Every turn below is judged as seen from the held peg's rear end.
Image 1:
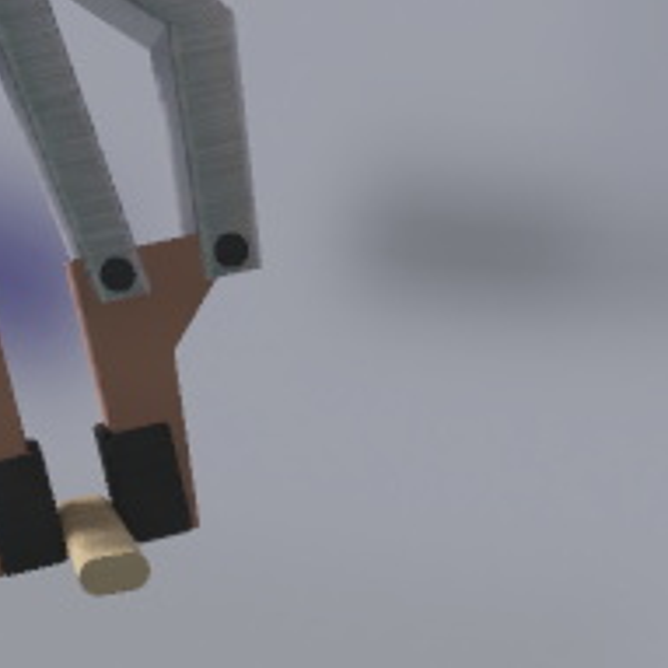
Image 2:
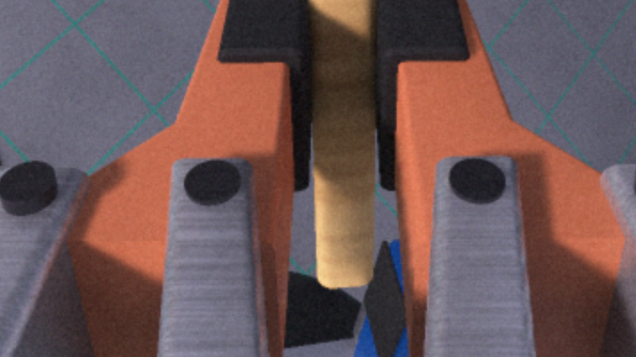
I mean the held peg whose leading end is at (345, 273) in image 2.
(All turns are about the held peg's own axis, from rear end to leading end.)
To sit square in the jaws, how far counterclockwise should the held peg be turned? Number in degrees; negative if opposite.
-5
